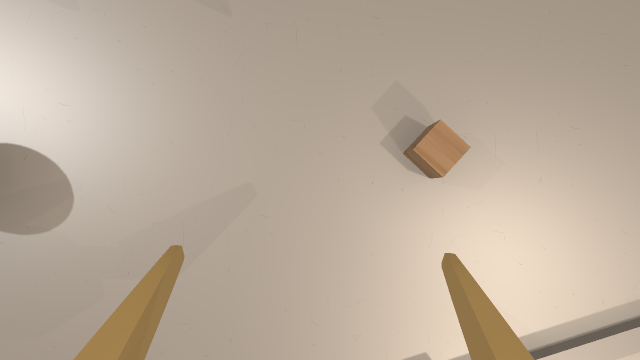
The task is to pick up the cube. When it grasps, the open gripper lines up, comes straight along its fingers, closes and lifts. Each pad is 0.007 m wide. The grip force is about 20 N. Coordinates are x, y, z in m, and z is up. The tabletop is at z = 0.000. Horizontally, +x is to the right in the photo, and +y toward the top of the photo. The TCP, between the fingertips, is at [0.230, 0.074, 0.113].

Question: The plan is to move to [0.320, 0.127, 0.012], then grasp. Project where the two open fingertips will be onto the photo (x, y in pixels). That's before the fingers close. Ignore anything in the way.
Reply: [380, 140] and [520, 145]

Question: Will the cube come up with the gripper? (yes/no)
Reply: yes

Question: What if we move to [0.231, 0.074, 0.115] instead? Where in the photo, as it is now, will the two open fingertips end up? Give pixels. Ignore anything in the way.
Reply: [184, 251] and [447, 259]

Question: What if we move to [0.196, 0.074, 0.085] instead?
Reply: [129, 239] and [341, 245]
